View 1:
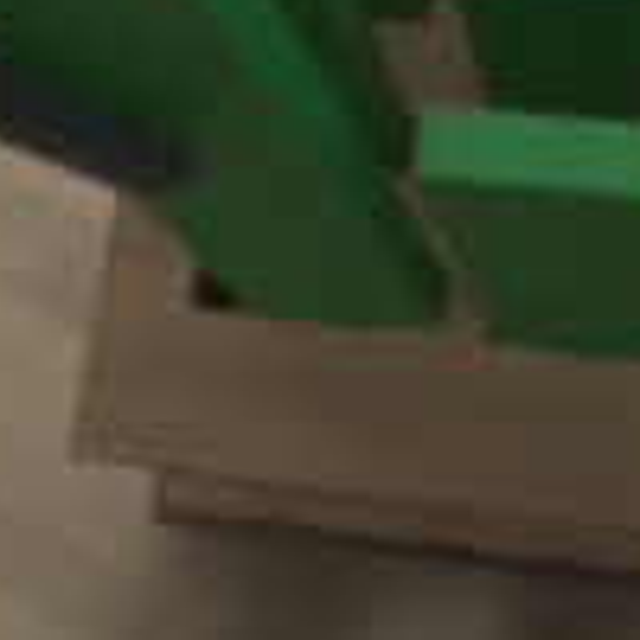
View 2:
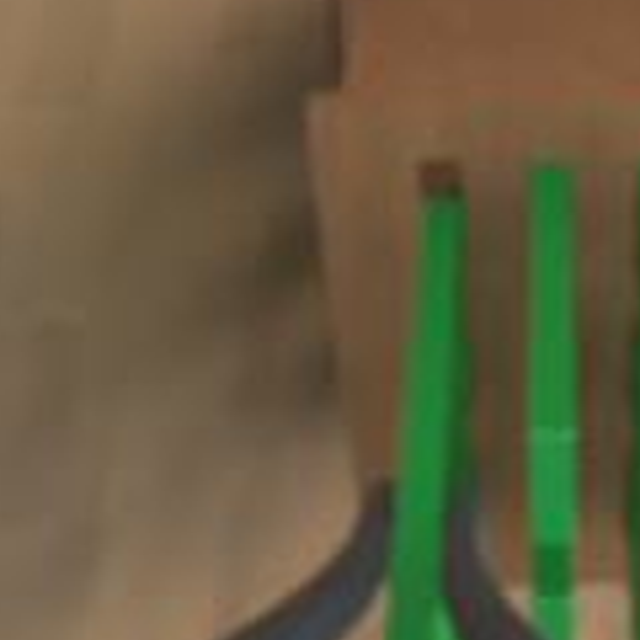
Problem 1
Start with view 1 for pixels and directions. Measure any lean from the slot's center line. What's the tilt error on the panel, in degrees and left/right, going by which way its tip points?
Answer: 3° right
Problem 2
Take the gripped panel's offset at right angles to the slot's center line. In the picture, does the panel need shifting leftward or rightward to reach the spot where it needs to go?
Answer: It needs shifting leftward.
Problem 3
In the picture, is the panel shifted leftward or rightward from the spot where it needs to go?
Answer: It's shifted rightward.
